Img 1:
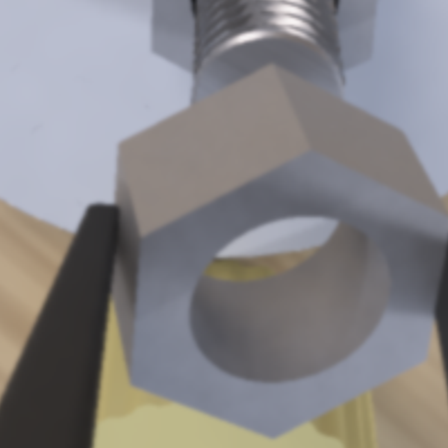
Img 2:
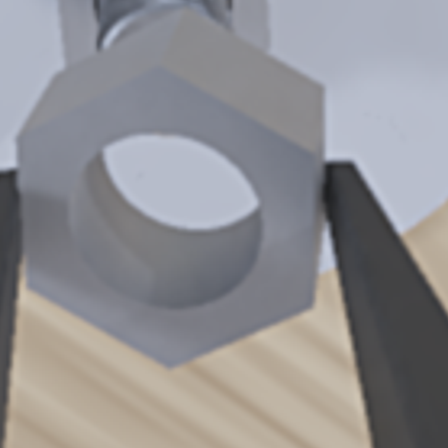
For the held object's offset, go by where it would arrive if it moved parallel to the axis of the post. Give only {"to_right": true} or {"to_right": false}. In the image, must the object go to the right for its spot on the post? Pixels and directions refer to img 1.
{"to_right": true}
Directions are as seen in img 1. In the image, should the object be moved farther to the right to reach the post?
Yes
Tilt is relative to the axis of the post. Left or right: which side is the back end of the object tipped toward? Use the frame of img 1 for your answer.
Right
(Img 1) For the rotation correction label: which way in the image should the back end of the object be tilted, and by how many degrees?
Left, 12°
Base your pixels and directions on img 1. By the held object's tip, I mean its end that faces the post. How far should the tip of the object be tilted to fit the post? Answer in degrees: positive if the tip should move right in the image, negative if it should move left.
+12°
